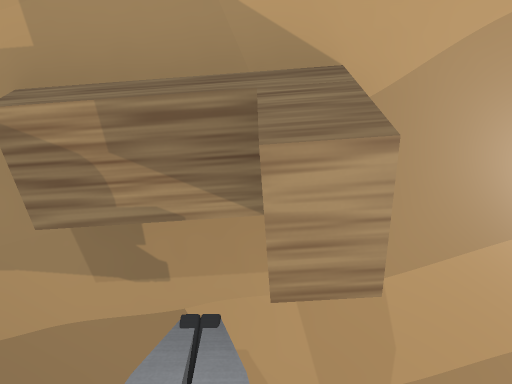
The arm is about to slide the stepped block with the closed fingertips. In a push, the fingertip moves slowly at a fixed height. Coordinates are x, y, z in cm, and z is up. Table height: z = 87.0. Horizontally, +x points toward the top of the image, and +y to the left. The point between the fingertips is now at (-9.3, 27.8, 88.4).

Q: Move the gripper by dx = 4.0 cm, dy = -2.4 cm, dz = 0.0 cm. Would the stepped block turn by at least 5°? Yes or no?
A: Yes

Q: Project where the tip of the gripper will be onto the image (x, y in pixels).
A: (289, 205)

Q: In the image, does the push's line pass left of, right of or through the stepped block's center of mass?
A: Right of it
